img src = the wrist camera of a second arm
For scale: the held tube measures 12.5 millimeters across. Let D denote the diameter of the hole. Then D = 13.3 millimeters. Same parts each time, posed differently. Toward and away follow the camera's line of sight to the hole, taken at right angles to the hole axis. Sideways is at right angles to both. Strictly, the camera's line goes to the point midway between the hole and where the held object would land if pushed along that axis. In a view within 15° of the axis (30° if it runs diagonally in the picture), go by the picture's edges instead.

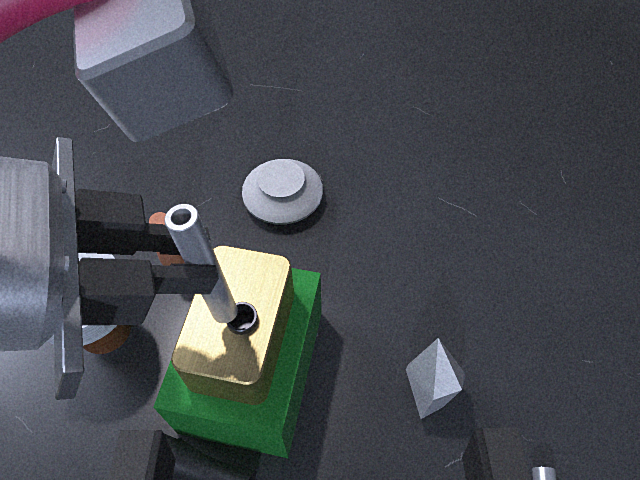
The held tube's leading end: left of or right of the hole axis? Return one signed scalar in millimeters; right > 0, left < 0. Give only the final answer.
-7
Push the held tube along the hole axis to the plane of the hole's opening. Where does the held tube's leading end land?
(227, 319)
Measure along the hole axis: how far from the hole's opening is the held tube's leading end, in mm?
9 mm

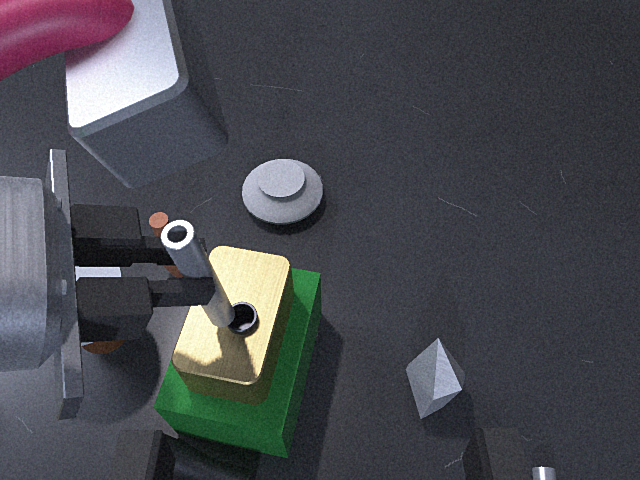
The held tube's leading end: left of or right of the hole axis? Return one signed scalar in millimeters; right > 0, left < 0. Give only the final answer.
-8
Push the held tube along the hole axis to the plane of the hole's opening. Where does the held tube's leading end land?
(224, 320)
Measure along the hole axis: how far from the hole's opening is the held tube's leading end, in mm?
6 mm

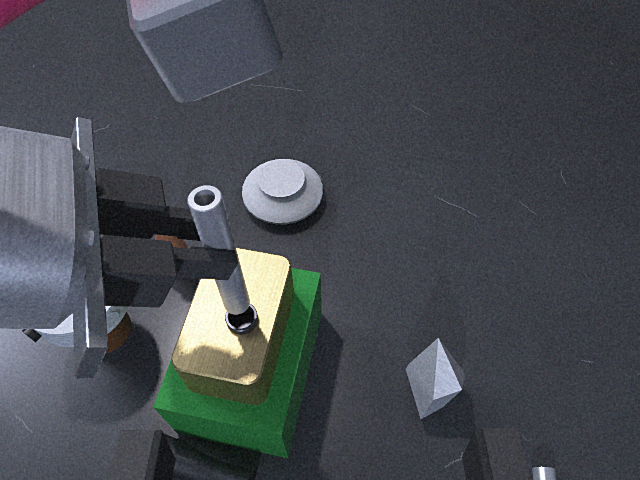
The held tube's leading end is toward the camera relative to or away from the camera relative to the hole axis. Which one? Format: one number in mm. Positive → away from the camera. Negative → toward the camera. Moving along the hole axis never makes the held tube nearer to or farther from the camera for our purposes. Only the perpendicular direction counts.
0
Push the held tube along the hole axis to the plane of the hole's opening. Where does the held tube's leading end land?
(241, 316)
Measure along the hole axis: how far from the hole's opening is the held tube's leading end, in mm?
15 mm
